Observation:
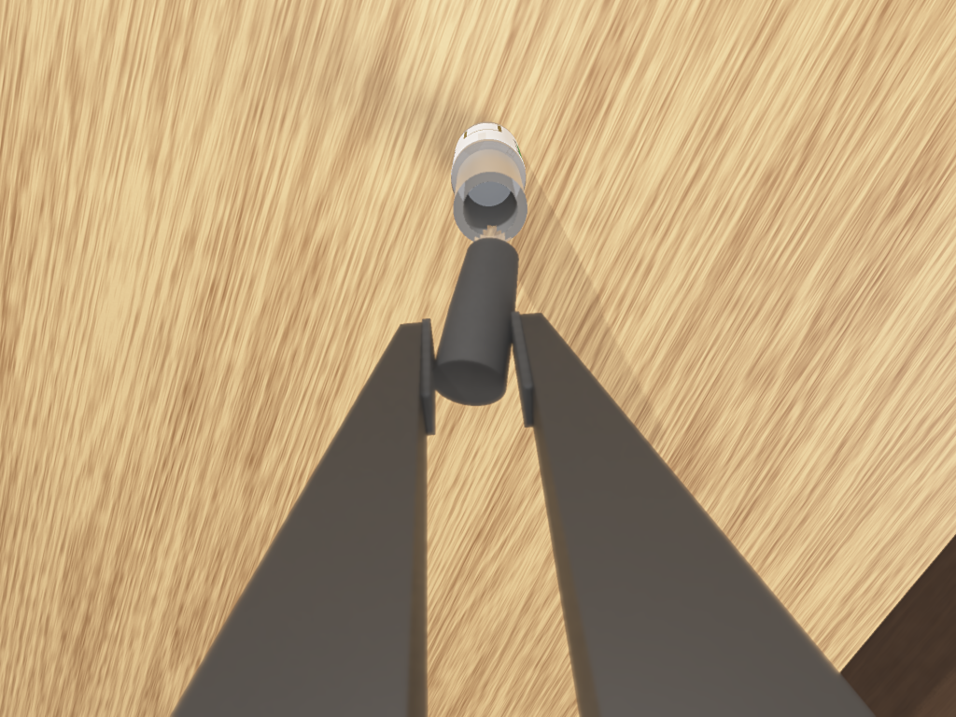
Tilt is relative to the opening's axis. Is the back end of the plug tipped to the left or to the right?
left

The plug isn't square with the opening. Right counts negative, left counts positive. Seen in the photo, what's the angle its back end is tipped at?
8°

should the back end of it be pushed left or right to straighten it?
right

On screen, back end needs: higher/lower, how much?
Higher, 27°

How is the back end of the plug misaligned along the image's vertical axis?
Tilted down

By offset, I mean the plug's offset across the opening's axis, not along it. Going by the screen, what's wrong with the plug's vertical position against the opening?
It's low
